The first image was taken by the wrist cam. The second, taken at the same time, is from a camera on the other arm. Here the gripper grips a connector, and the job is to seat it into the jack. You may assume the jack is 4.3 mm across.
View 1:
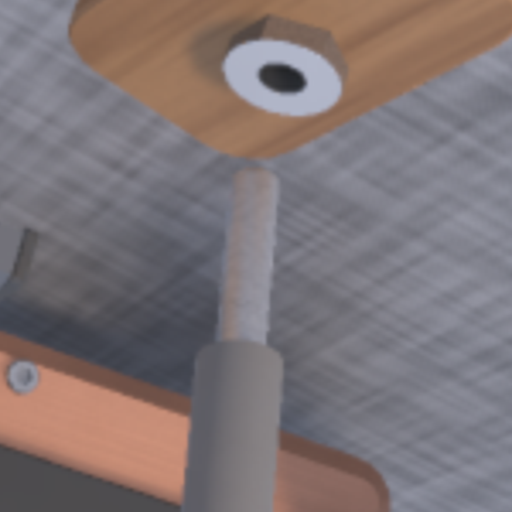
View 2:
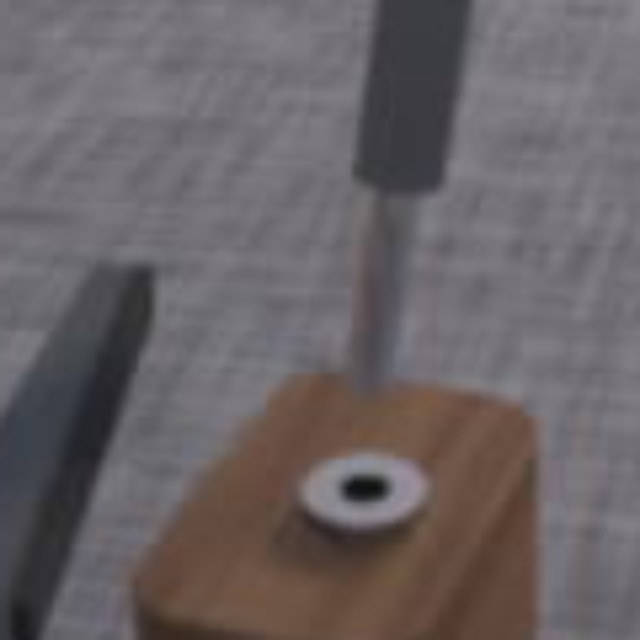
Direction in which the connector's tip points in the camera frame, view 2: [-0.16, 0.89, 0.42]
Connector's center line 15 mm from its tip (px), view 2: [393, 214]
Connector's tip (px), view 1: [255, 176]

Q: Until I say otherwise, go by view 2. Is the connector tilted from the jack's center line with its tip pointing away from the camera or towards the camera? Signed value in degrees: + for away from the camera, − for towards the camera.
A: -6

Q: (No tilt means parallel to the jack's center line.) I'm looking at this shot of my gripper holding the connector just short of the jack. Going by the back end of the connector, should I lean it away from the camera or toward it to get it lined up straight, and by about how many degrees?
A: Toward the camera, 6°

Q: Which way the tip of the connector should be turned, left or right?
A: It should be turned to the right.

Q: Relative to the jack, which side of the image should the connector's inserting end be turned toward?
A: Right
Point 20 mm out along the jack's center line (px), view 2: [355, 271]
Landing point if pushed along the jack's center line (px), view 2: [370, 492]
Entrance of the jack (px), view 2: [364, 489]
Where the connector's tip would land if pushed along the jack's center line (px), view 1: [284, 83]
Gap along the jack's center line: 10 mm
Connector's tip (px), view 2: [366, 391]
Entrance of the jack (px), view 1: [282, 78]
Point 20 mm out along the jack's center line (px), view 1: [218, 278]
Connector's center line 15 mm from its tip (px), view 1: [242, 330]
